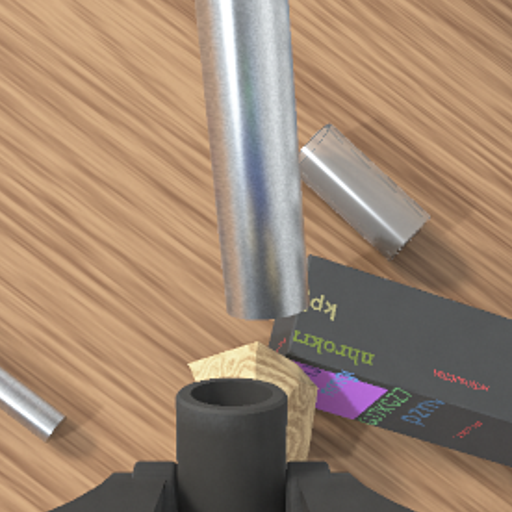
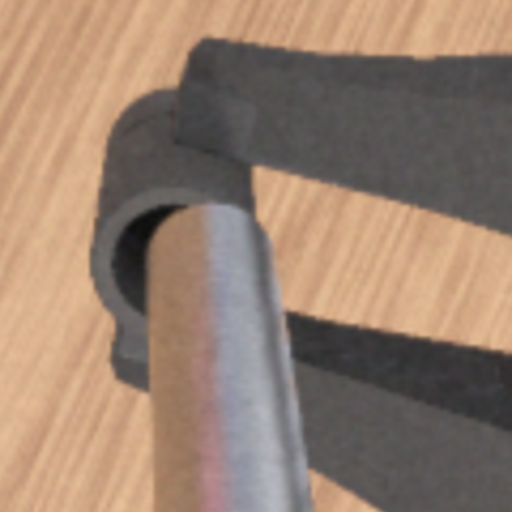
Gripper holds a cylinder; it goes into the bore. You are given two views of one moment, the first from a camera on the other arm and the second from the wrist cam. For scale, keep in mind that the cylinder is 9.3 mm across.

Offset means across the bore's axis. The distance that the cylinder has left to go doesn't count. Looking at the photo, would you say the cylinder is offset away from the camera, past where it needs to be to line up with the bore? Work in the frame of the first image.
No

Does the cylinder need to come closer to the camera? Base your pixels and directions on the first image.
No.

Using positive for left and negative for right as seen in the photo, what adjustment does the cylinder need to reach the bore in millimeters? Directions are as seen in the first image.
+4.1 mm

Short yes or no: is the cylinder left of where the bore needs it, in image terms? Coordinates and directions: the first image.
No

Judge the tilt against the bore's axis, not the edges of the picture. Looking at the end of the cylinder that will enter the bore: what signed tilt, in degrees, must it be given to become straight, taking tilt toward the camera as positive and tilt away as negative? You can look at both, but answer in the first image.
4°

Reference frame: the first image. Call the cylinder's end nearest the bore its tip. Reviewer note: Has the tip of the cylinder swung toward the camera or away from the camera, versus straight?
The tip has swung 4° away from the camera.

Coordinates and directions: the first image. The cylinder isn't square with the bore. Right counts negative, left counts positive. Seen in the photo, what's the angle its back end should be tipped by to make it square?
-6°

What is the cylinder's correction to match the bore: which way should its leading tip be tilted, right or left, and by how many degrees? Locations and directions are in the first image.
Left, 6 degrees
